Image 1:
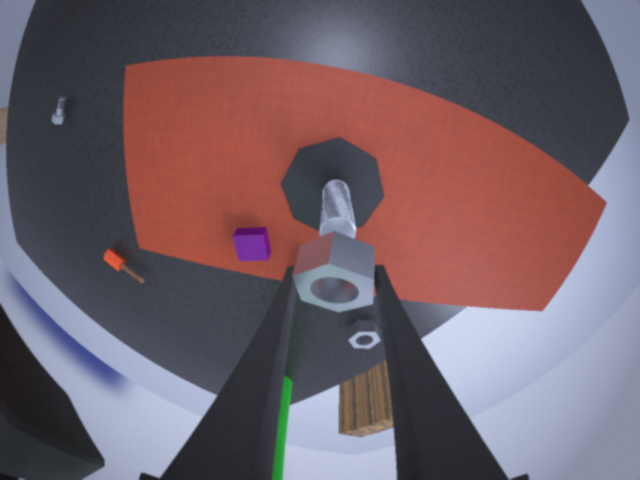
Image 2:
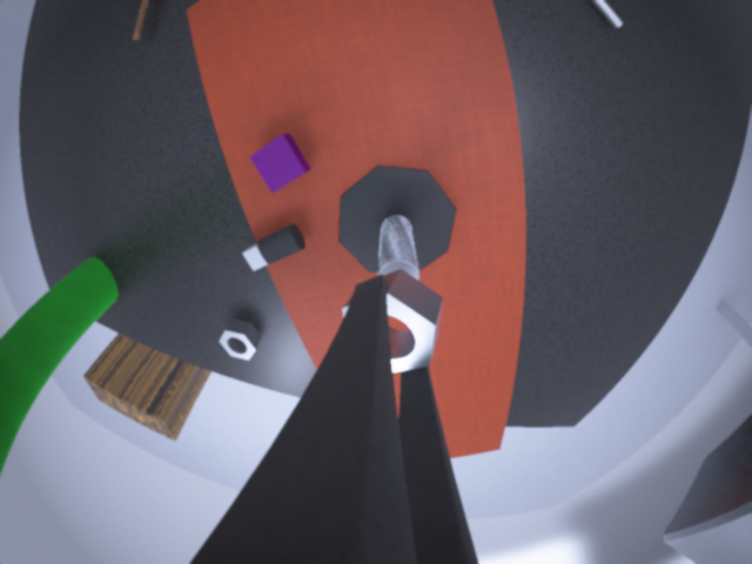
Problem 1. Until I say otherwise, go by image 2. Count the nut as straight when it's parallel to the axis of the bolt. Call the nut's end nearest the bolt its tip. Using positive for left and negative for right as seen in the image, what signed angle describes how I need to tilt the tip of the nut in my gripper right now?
17°
